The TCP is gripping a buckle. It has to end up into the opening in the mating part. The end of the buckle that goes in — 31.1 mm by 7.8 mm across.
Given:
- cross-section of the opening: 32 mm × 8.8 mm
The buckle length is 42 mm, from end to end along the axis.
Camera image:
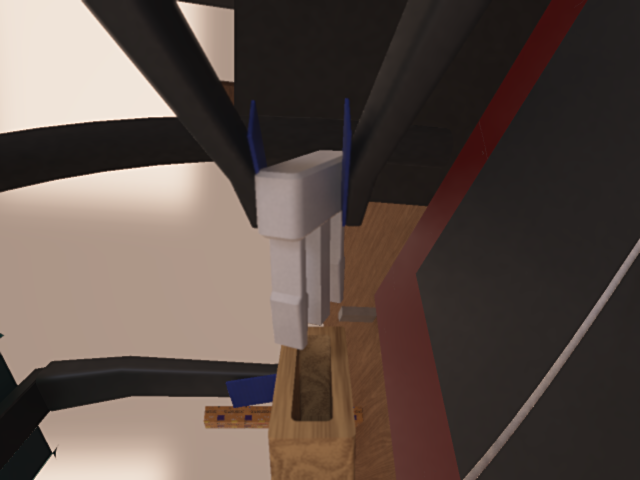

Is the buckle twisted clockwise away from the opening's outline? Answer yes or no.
Yes
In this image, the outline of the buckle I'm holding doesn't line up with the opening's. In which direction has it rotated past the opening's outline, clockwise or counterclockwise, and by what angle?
Clockwise, 23°.
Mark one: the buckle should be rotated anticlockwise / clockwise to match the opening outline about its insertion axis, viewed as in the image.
anticlockwise
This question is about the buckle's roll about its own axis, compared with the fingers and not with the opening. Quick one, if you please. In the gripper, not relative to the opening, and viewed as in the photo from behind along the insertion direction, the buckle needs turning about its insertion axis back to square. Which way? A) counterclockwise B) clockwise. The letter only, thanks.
A
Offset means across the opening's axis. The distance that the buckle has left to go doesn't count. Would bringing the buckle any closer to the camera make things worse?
No
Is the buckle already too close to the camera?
No
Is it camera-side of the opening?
No.
